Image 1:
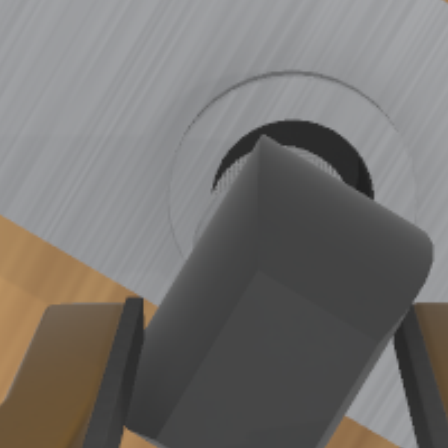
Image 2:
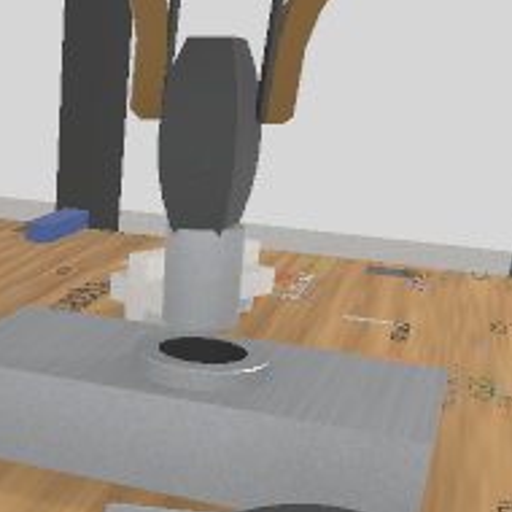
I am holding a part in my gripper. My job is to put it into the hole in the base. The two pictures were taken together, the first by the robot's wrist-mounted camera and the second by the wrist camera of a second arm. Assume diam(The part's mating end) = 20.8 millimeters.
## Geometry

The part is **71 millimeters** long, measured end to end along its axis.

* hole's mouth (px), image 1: [292, 200]
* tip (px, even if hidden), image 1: [280, 217]
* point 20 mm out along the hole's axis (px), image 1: [296, 236]
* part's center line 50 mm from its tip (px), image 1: [272, 316]
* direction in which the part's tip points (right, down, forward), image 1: [0.03, -0.01, 1.00]
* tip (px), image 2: [199, 322]
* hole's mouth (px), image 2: [202, 349]
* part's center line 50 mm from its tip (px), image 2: [211, 127]
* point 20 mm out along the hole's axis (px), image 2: [210, 277]
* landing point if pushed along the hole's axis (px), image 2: [196, 350]
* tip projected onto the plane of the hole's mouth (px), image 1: [280, 203]
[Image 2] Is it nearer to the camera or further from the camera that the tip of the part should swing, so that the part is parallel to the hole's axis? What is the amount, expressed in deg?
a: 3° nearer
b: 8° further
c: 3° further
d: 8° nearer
c
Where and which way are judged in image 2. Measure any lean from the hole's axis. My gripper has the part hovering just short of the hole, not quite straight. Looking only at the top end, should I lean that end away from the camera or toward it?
Toward the camera.
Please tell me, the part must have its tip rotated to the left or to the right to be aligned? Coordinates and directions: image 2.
To the left.
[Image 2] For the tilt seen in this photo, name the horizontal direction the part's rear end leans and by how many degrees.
Left, 3°
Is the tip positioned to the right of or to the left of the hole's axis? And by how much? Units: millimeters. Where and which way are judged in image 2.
left, 2 mm
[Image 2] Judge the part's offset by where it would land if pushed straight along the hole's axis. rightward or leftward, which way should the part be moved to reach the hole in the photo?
rightward
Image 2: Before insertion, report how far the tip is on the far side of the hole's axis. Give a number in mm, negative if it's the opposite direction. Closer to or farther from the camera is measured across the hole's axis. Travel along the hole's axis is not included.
-1
